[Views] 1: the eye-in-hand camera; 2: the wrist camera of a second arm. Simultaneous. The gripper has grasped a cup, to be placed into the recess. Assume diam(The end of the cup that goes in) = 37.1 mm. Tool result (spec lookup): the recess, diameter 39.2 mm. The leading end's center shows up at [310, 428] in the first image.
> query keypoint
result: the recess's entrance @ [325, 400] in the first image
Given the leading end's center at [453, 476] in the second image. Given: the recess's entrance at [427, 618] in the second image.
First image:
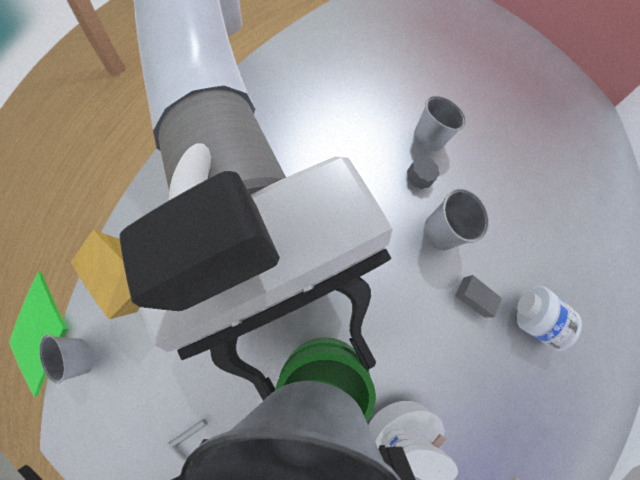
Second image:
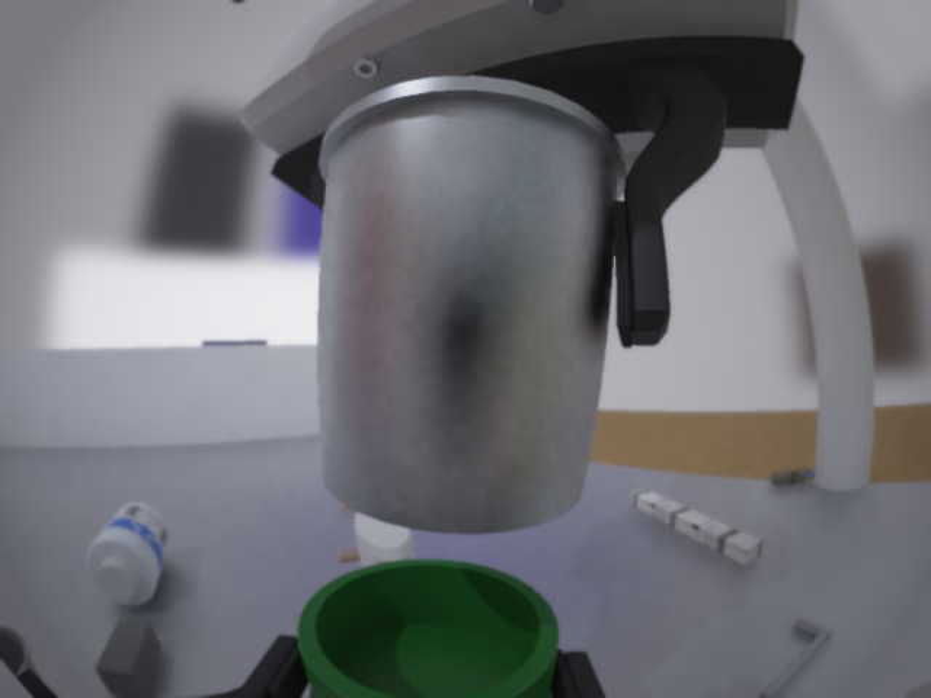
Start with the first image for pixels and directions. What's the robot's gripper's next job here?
Tilt the cup's back end 3° right, pivoting on its leading end. Move the cup 4.9 mm right. Then guide it straight in.
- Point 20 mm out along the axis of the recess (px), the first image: [325, 418]
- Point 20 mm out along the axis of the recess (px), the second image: [424, 522]
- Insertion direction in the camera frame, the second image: [-0.02, 1.00, -0.04]
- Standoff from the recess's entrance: 28.6 mm
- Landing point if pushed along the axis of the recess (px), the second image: [453, 626]
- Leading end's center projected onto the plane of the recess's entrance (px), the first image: [313, 400]
